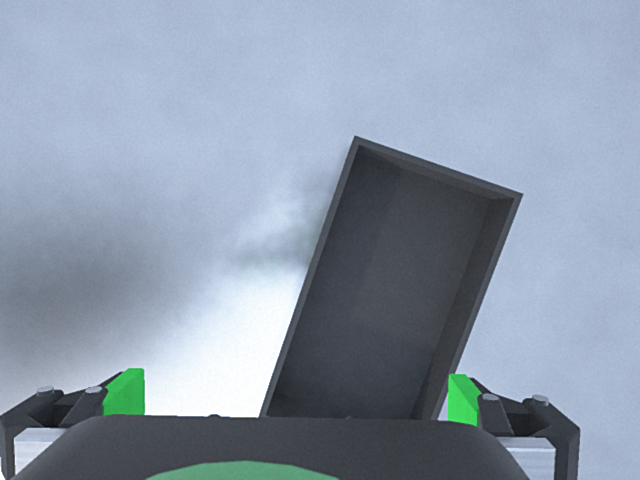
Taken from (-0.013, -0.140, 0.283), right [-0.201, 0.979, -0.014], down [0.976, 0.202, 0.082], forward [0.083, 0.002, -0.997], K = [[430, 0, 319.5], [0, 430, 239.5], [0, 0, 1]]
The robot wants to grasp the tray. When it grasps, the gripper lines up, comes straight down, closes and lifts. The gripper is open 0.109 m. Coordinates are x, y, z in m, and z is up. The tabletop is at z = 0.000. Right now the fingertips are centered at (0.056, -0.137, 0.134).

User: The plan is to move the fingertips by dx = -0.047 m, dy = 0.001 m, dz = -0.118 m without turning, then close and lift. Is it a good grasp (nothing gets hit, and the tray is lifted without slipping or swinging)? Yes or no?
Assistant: Yes

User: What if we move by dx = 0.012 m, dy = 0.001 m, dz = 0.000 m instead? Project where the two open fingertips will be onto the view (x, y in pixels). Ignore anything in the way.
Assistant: (142, 422) and (442, 428)

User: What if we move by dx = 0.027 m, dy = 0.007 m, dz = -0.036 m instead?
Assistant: (183, 415) and (426, 420)
